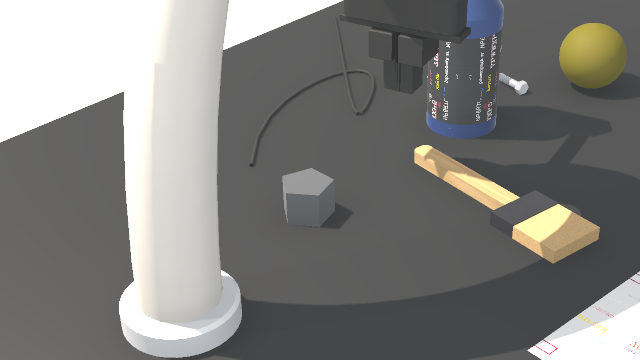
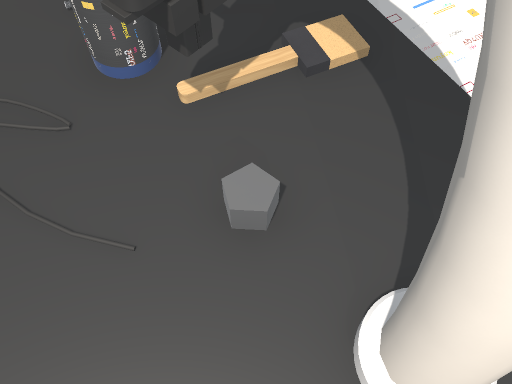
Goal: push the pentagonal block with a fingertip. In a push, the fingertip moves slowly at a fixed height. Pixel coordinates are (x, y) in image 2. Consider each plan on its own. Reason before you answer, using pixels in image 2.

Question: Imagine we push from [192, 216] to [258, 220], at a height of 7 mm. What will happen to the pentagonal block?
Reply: Center of mass: [250, 198]
Looking along the push, its line passes 14 mm right of the center of mass.
Pushing on the right turns it counterclockwise.
Answer: It slides, and turns counterclockwise by about 40° (seen from above).

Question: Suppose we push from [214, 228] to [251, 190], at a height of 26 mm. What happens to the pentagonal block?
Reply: Center of mass: [250, 198]
The line of the push goes through the center of mass.
That leaves almost no lever to turn it.
Answer: It slides along with almost no turn.

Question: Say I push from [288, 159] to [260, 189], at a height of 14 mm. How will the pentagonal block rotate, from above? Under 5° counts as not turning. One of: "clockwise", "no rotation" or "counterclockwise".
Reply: Center of mass: [250, 198]
The line of the push goes through the center of mass.
That leaves almost no lever to turn it.
Answer: no rotation

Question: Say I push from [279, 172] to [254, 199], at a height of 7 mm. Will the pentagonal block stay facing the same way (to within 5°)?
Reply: Center of mass: [250, 198]
The line of the push goes through the center of mass.
That leaves almost no lever to turn it.
Answer: Yes.
